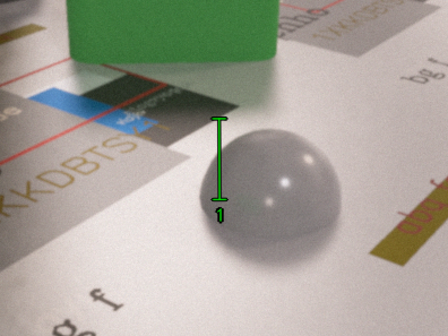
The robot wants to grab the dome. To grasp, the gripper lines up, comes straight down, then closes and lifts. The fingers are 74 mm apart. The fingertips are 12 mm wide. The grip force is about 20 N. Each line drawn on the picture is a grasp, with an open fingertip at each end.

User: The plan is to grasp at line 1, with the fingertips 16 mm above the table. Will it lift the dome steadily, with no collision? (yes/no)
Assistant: no
